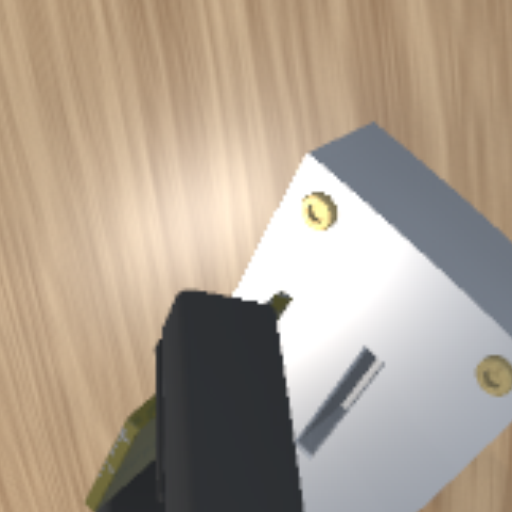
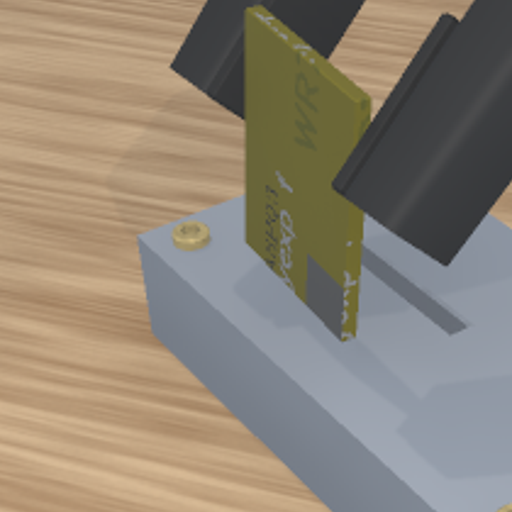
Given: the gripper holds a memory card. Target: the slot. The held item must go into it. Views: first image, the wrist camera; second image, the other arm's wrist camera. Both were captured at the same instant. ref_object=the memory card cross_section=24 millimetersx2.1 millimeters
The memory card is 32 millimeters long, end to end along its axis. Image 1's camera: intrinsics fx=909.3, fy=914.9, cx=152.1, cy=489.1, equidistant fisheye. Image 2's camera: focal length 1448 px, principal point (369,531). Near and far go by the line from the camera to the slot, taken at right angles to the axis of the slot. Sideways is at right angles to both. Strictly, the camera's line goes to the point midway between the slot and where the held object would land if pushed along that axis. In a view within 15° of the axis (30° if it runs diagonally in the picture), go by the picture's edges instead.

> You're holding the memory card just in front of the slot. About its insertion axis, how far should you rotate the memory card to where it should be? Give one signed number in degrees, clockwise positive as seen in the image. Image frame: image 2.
-3.1°
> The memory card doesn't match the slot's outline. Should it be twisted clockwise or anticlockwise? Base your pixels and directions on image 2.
anticlockwise
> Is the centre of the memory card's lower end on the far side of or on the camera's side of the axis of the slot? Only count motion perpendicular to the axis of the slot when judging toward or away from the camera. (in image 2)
Camera's side
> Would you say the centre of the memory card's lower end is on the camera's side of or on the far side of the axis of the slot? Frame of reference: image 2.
Camera's side
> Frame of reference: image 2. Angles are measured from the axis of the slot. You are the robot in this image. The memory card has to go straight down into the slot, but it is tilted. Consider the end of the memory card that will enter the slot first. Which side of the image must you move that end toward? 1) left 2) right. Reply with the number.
2
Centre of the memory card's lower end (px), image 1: (256,341)
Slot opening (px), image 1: (335,406)
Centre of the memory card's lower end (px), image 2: (298,289)
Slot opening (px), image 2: (401,282)
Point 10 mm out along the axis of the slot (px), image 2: (401,216)
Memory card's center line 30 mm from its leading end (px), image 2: (305,67)
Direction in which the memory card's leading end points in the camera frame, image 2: [-0.06, 0.71, 0.70]
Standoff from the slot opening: 3.9 mm
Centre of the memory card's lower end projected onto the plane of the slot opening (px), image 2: (300,314)
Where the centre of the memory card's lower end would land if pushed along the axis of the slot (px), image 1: (272,330)
